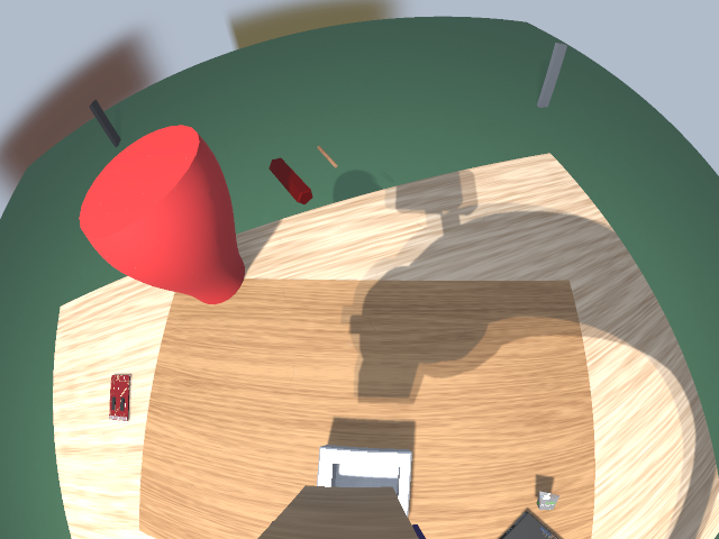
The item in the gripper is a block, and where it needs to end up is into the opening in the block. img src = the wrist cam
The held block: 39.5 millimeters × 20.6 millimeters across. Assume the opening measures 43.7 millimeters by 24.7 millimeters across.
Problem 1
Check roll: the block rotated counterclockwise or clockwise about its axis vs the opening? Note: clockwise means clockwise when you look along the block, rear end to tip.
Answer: counterclockwise
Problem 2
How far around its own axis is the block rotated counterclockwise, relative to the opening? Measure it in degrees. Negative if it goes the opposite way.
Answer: 4
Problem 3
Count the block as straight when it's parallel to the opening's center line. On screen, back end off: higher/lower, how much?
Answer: Lower, 2°
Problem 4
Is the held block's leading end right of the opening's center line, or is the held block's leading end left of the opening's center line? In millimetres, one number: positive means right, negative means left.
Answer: -4.4
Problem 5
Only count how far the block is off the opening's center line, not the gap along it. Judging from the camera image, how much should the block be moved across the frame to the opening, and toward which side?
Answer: 4.4 mm toward the right
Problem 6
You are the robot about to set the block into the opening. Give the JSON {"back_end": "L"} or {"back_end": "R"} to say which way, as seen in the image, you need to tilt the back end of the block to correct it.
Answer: {"back_end": "L"}
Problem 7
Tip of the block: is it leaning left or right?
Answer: Left.
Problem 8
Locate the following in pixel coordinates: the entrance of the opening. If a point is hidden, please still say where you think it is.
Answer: (365, 483)
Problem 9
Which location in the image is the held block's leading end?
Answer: (348, 506)
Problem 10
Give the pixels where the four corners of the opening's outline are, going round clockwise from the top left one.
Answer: (332, 463), (400, 467), (398, 502), (330, 497)
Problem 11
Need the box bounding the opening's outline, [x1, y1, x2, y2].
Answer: [330, 463, 400, 502]
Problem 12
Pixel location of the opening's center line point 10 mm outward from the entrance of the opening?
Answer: (364, 486)
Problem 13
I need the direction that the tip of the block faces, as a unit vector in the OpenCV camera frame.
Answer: [0.00, 0.46, 0.89]
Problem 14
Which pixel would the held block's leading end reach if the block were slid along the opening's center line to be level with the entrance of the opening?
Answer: (358, 484)
